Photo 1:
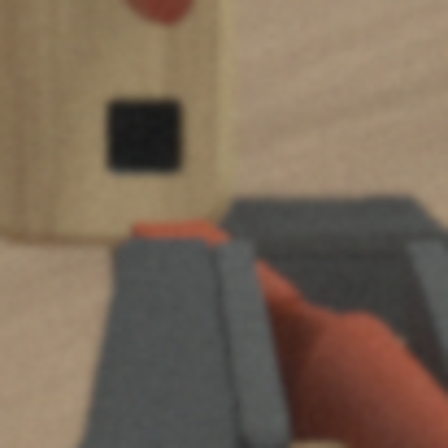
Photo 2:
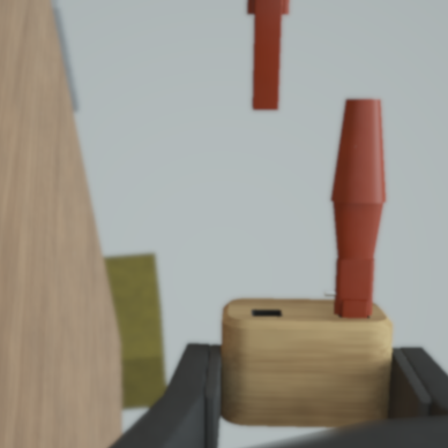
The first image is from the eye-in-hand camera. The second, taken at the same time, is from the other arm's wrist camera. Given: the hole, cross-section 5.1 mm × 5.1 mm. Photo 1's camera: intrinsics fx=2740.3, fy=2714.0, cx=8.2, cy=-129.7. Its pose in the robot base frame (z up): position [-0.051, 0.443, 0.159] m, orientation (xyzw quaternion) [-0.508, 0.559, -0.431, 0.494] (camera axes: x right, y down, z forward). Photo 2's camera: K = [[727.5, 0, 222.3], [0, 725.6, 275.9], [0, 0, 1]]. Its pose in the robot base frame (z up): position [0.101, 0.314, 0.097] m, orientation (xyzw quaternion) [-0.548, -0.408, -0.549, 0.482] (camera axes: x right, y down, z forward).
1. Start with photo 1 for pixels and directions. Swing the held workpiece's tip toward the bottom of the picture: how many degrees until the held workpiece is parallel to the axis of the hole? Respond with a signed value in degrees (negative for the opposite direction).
0
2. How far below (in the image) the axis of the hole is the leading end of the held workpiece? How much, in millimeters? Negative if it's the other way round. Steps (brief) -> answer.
Tip at (168, 259), hole at (144, 136)
Gap along the axis ≈ 36.1 mm
Pushed straight in, it lands at (145, 152)
Its miss has a component of 15.5 px toward the bottom of the picture
Scale that way ≈ 14.08 px/mm
Offset = 15.5 / 14.08 = 1.1 mm
Answer: 1.1
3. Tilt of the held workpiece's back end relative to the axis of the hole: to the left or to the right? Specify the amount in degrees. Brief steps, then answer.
Tip at (168, 259)
30 mm back along its center line: (319, 392)
If it were straight, that would be at (198, 396)
The difference has a component of 122.3 px to the right
At about 21.89 px/mm, that's 122.3 / 21.89 = 5.6 mm
Its back end leans asin(5.6 / 30) = 11° that way, so its tip points to the left
Answer: right, 11°
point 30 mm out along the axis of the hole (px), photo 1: (163, 219)
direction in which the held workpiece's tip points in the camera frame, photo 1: [-0.17, -0.06, 0.98]
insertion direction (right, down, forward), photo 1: [0.01, -0.07, 1.00]
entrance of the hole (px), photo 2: (266, 312)
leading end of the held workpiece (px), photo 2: (265, 108)
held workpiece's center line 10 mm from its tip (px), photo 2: (266, 47)
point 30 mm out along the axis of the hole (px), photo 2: (270, 144)
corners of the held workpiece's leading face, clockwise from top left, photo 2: (251, 106), (277, 106), (278, 110), (252, 110)
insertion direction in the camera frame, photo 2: [-0.01, 0.98, 0.20]
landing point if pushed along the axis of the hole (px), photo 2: (260, 312)
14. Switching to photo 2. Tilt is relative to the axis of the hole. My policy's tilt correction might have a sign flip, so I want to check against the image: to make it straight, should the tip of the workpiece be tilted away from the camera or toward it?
The tip should be tilted toward the camera.
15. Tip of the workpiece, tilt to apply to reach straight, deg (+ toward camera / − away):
11°
